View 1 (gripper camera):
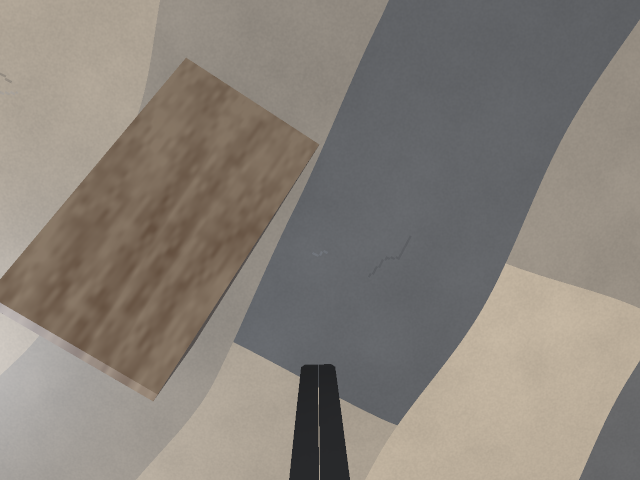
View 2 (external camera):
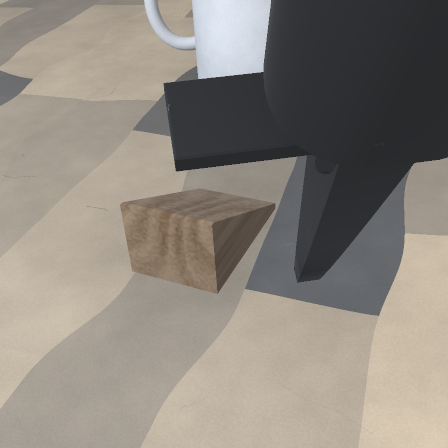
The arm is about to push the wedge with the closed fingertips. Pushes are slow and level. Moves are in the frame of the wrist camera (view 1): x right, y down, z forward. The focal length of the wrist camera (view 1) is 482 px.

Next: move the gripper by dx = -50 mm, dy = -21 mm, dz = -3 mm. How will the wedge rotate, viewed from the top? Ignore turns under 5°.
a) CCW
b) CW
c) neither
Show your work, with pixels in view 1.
The push goes from (318, 369) to (141, 297).
In view 1, it goes mostly left.
The center of mass is at (160, 243). Projected to the push's height, it's at (165, 240).
The push's line passes below the center of mass.
Pushing left, below the center of mass, turns it clockwise.
Answer: b
